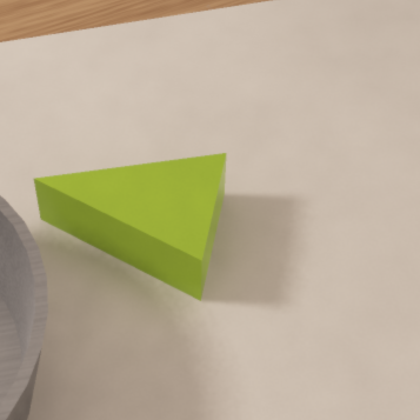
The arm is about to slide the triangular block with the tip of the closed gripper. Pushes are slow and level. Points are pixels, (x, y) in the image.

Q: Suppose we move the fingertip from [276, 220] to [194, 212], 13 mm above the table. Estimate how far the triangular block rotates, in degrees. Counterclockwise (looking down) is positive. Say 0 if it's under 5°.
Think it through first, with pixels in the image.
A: In the image, it goes mostly left.
The center of mass is at [153, 216]. Projected to the push's height, it's at [153, 209].
The push's line passes through the center of mass.
Pushing left, through the center of mass, slides it with almost no turn.
Answer: 0
